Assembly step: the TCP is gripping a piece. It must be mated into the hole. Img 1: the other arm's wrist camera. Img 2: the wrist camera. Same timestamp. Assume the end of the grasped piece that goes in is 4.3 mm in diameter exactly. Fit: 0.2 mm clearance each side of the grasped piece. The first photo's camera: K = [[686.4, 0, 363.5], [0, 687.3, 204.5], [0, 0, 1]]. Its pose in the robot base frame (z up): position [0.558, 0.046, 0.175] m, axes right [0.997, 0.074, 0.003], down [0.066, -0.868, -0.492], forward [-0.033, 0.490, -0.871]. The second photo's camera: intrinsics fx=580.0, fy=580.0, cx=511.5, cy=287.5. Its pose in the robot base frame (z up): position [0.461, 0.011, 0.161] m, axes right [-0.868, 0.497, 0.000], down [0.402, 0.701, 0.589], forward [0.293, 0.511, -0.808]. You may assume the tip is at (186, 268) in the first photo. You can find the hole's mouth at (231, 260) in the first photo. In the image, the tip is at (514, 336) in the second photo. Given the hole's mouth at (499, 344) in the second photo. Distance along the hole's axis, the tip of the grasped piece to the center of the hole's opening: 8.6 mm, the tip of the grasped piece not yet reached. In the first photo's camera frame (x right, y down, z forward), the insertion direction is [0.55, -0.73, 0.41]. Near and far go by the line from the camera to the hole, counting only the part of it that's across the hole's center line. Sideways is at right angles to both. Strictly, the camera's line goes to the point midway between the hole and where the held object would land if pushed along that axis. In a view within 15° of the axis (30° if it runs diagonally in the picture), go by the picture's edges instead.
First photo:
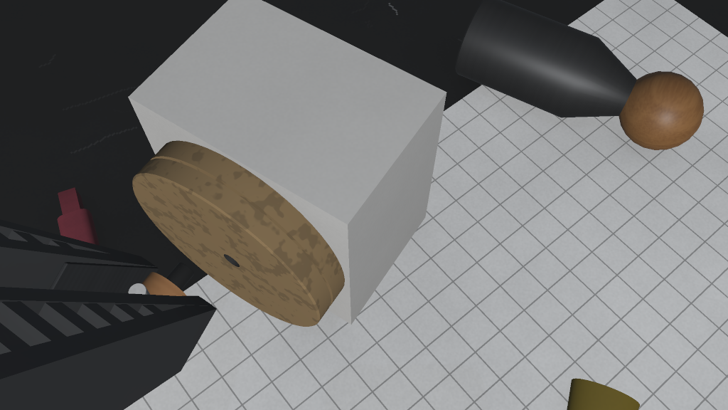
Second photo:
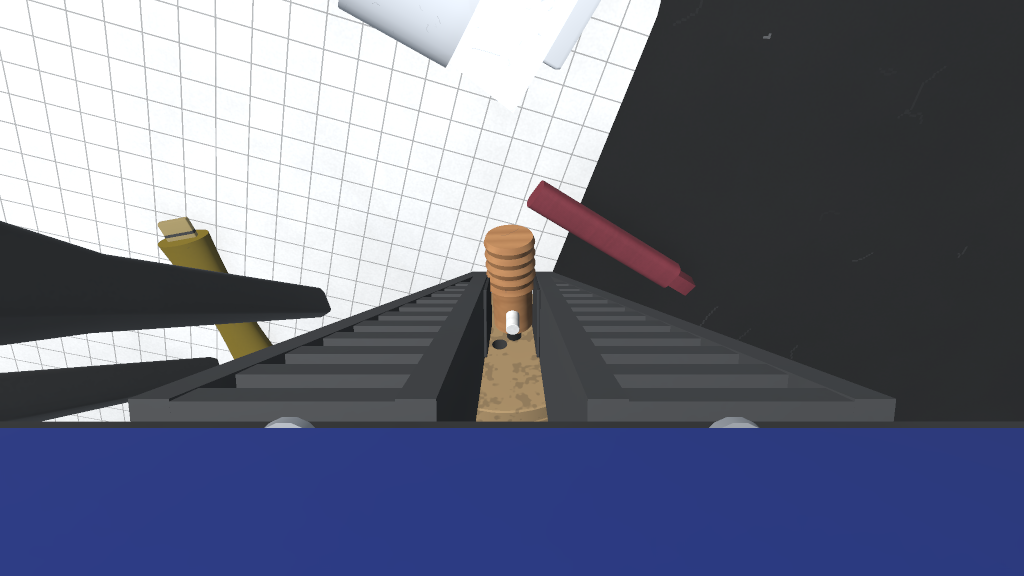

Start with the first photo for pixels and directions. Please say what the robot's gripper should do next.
Tilt the piece's rear end 2 deg farther from the camera, pivoting on its tip. Move the piece 6.7 mm right and 3.8 mm farther from the camera. Then slide it straight in.
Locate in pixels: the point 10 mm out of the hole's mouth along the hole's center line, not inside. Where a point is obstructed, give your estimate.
(204, 294)
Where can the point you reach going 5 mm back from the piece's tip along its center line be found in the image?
(172, 285)
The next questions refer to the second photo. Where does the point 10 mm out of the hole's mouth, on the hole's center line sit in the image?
(498, 318)
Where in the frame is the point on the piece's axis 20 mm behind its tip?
(511, 280)
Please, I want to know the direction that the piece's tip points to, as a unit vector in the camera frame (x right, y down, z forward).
[0.04, 0.79, 0.61]
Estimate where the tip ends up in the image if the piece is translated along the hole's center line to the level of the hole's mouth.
(514, 358)
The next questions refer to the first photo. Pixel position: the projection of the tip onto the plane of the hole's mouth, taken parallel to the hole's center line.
(211, 239)
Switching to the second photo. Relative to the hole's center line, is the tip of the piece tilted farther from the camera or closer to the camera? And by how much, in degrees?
2 deg farther
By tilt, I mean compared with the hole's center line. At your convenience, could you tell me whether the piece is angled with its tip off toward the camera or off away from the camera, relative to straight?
Away
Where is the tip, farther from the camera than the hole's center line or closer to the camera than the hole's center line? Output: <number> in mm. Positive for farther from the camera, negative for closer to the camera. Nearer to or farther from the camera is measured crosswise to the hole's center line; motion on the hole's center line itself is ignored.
-6.3
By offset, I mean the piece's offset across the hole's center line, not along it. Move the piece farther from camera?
Yes
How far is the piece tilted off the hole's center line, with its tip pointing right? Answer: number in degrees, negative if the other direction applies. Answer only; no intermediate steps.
1
